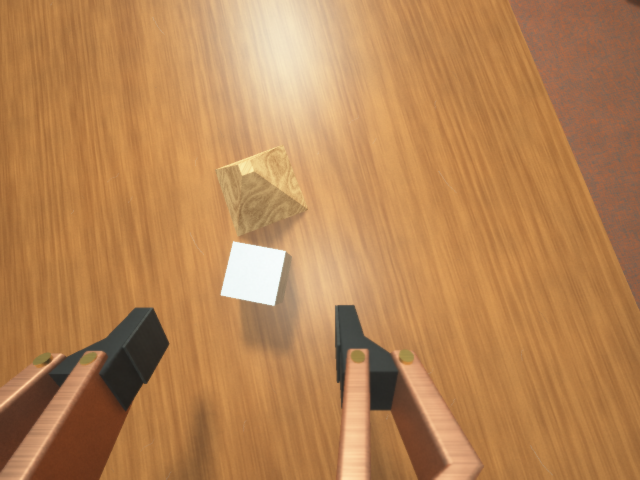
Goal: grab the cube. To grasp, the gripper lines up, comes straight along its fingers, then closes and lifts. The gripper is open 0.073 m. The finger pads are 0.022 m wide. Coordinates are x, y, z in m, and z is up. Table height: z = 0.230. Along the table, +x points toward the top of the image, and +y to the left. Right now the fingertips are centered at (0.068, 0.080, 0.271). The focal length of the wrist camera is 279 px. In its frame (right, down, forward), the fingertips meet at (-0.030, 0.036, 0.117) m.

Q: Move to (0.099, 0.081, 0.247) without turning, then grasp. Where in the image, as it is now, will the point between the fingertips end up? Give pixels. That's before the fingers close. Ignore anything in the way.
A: (260, 257)

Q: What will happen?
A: It's held firmly, and lifts cleanly.

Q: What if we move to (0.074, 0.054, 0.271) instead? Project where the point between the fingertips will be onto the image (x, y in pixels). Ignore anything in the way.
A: (310, 309)

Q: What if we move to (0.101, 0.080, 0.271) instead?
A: (251, 247)

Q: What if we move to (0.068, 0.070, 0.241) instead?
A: (283, 317)

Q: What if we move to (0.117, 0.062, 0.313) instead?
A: (275, 176)
